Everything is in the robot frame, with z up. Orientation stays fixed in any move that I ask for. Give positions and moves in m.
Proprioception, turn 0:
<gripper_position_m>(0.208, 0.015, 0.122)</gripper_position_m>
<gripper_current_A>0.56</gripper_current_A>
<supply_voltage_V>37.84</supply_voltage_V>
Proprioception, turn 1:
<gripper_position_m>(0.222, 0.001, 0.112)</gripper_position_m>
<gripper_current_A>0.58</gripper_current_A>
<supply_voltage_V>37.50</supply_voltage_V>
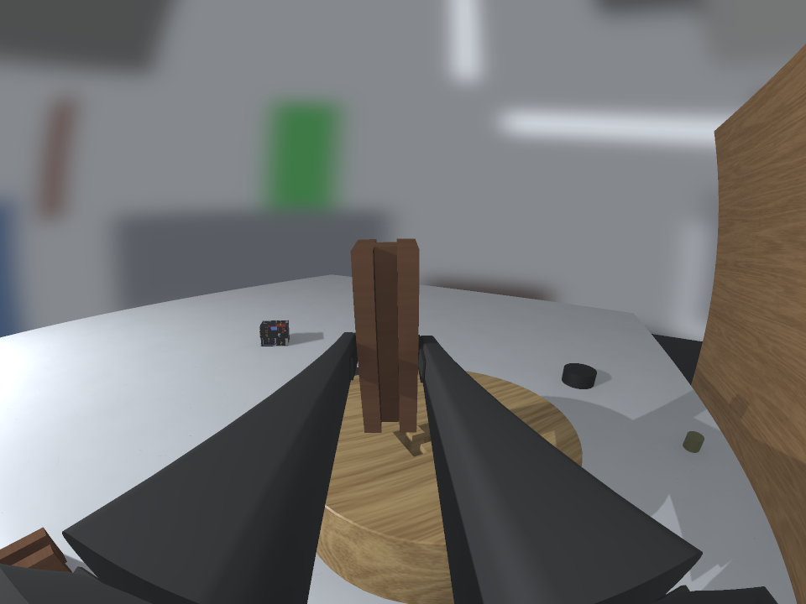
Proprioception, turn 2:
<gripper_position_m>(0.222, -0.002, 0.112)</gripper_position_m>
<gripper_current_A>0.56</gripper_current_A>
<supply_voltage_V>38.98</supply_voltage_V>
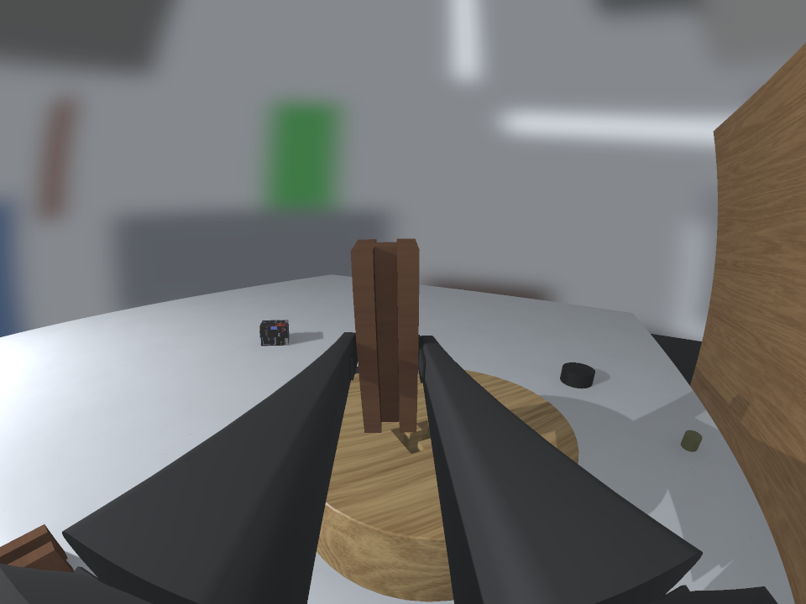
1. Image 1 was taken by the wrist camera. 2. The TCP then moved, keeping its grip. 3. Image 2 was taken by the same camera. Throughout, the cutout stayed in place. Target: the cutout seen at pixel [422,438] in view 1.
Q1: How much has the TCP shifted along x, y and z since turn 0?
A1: (0.014, -0.017, -0.010)
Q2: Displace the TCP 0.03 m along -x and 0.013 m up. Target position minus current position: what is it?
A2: (-0.030, 0.000, 0.013)
